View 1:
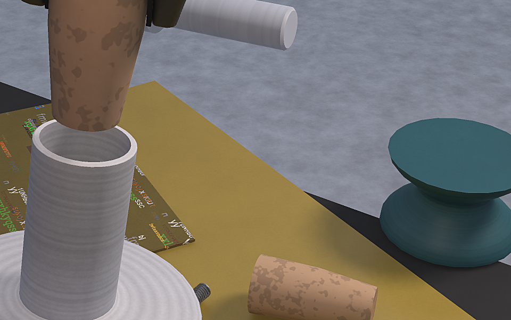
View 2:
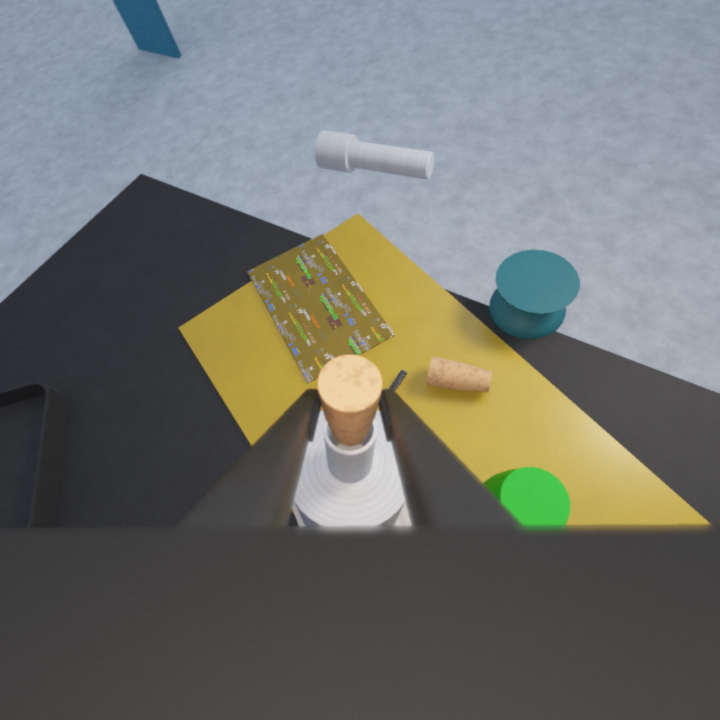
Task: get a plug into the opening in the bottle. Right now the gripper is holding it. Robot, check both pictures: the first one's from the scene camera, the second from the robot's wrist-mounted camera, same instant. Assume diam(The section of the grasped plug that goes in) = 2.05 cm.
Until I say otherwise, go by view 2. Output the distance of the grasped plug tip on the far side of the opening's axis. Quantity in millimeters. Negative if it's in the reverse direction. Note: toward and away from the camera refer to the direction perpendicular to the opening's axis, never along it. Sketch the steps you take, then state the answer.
View 2: tip at (349, 429), opening at (350, 428)
View 1: tip at (86, 115), opening at (85, 139)
Let g be the gap along the axis, d the offset away from view 2's camera, and s the offset to the right in view 2
s ≈ -0.1 mm
In view 2 it looks -0.4 mm out along the axis: 0.39 g + 0.92 d = -0.4
In view 1 it looks 5.6 mm out along the axis: 0.89 g + 0.46 d - 0.04 s = 5.6
Solving: g = 8.3 mm, d = -4.0 mm
=> -4.0
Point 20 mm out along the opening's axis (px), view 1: (94, 61)
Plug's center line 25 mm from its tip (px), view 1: (97, 11)
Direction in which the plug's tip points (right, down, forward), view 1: [-0.18, 0.86, 0.48]
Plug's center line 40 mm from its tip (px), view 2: (349, 386)
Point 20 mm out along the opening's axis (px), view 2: (350, 408)
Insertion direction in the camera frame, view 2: [-0.02, 0.53, 0.85]
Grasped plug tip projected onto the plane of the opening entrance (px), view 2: (349, 436)
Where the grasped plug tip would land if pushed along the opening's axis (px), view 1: (82, 147)
